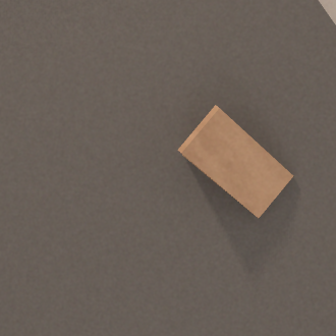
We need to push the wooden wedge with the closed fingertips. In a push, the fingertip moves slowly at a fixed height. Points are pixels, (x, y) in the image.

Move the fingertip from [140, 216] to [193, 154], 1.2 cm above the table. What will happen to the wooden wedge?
It slides, and turns clockwise by about 25° (seen from above).
